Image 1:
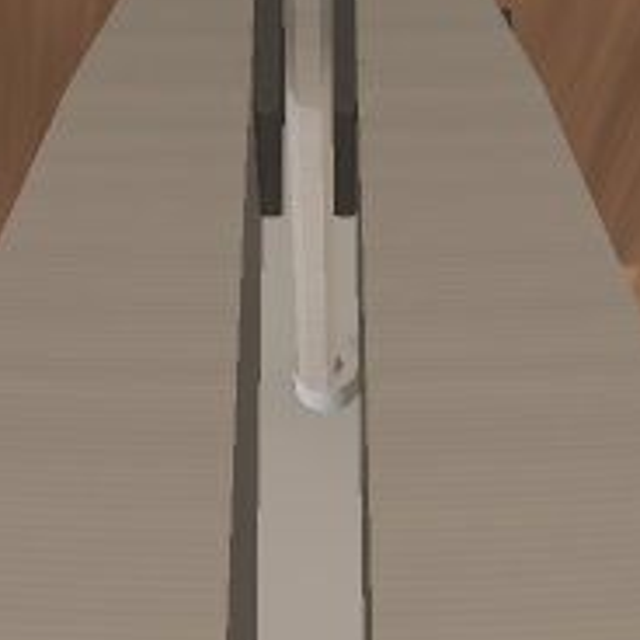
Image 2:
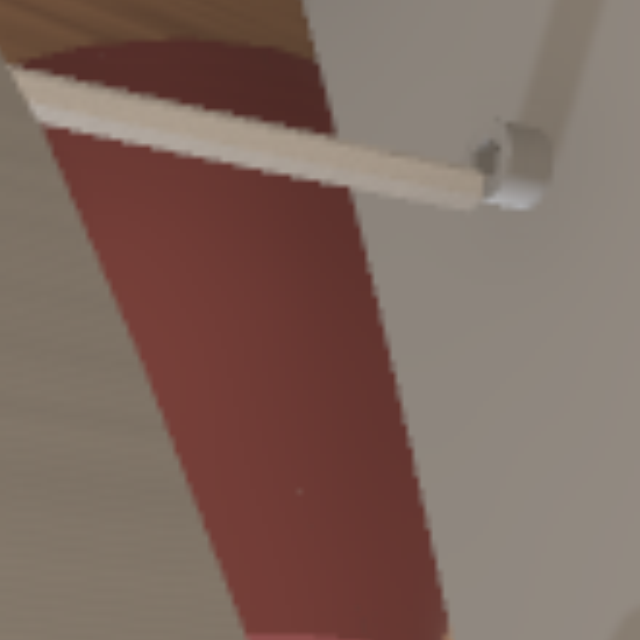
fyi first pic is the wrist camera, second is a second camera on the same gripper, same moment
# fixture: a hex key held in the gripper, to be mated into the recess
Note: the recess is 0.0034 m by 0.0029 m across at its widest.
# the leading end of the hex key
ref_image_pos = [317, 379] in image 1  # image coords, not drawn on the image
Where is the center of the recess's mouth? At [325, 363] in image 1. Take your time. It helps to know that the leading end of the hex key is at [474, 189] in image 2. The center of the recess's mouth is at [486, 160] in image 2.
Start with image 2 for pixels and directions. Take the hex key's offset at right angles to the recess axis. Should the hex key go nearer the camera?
No
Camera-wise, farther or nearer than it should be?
Nearer
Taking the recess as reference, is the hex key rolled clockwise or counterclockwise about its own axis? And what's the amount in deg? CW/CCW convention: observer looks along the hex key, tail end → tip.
0.0°
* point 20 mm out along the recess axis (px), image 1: [320, 237]
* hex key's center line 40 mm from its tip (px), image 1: [309, 93]
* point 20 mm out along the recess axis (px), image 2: [239, 108]
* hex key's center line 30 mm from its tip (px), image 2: [85, 107]
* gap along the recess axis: 1 mm
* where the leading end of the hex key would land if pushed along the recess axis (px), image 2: [488, 192]
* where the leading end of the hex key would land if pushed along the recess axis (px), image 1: [317, 386]
